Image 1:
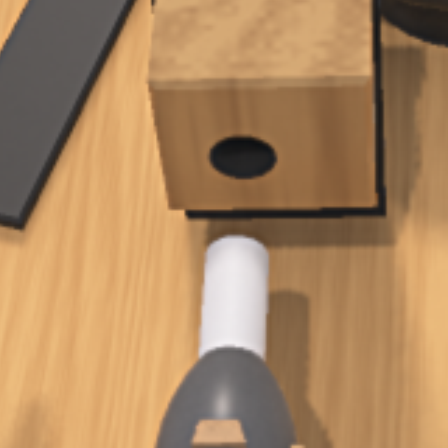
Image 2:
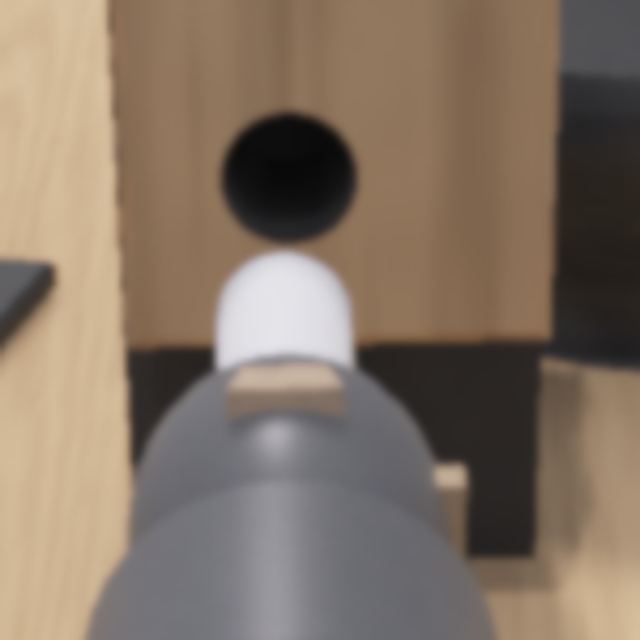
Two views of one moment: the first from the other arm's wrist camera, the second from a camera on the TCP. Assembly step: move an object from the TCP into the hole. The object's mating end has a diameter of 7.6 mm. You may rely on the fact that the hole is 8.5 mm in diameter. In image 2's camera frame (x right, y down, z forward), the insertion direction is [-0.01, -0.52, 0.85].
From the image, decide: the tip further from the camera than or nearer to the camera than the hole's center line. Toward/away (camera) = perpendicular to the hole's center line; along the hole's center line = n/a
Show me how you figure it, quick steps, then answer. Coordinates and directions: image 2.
Image 2: tip at [284, 314], hole at [289, 178]
Image 1: tip at [237, 254], hole at [242, 157]
Let g be the gap along the axis, d the offset away from image 2's camera, and s the offset to the right in image 2
s ≈ -0.5 mm
In image 2 it looks 7.7 mm out along the axis: 0.34 g + 0.94 d = 7.7
In image 1 it looks 11.7 mm out along the axis: 0.77 g + 0.63 d - 0.07 s = 11.7
Solving: g = 12.0 mm, d = 3.9 mm
Answer: further
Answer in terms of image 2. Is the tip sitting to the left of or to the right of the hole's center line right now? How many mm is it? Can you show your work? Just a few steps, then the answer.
Tip at [284, 314], hole at [289, 178]
Gap along the axis ≈ 12.0 mm
Pushed straight in, it lands at [282, 239]
Its miss has a component of 8.5 px to the left
Scale that way ≈ 16.38 px/mm
Offset = 8.5 / 16.38 = 0.5 mm
Answer: left, 0.5 mm
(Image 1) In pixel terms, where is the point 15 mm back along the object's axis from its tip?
[231, 359]
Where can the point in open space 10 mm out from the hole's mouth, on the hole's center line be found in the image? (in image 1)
[239, 221]
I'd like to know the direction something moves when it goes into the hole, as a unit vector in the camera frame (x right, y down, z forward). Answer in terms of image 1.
[0.04, -0.73, 0.68]
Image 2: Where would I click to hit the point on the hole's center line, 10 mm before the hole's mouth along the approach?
[290, 238]
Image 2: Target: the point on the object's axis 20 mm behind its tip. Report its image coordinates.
[286, 460]
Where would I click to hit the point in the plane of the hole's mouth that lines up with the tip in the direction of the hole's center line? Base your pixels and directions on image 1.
[241, 177]
